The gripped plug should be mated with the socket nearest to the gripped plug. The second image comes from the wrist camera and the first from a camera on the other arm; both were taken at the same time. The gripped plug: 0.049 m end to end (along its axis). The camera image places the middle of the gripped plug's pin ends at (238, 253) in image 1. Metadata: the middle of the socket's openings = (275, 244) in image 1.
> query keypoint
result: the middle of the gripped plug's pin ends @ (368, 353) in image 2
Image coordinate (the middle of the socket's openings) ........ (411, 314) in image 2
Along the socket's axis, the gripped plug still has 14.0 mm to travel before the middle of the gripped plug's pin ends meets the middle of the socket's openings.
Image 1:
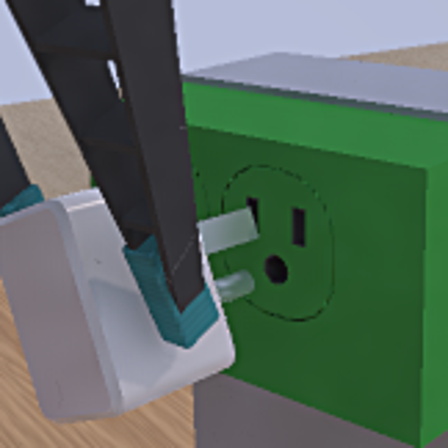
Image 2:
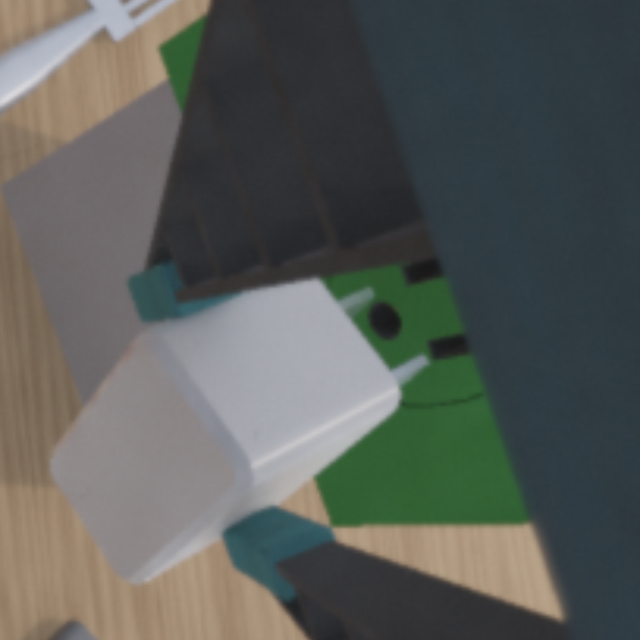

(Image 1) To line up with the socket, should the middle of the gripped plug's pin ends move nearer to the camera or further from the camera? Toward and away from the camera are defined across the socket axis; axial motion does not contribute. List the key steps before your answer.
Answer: Image 1: leading end at (238, 253), socket at (275, 244)
Image 2: leading end at (368, 353), socket at (411, 314)
Let g be the gap along the axis, d the offset away from image 1's camera, and s the offset downward in image 1
s ≈ -1.1 mm
In image 1 it looks 7.6 mm out along the axis: 0.69 g + 0.72 d = 7.6
In image 2 it looks 2.4 mm across the axis (down is positive): -0.95 d + 0.32 s = 2.4
Solving: g = 14.0 mm, d = -2.9 mm
So: Further
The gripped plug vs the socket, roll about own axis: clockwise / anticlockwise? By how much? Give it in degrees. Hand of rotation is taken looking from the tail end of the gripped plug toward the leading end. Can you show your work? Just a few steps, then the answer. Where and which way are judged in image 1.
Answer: Across its leading end, its midline runs from (226, 214) to (250, 292)
Matched to the socket, that would run from (238, 214) to (238, 291)
So it's rolled about 24° anticlockwise
So: 24° anticlockwise
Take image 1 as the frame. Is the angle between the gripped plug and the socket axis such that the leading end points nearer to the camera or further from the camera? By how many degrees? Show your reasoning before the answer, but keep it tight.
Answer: If it were straight, the gripped plug would be seen about 46° from end-on
It's seen about 45° from end-on
Its tail end leans 46 - 45 = 1° nearer to the camera, so its leading end points further from the camera
So: 1° further
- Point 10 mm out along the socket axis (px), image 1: (244, 257)
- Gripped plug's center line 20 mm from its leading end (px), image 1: (167, 277)
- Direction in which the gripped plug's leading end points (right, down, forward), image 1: [0.68, -0.18, 0.71]
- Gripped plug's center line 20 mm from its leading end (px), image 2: (279, 397)
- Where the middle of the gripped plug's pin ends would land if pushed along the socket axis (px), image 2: (427, 324)
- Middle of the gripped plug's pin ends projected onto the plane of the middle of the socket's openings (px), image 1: (282, 235)
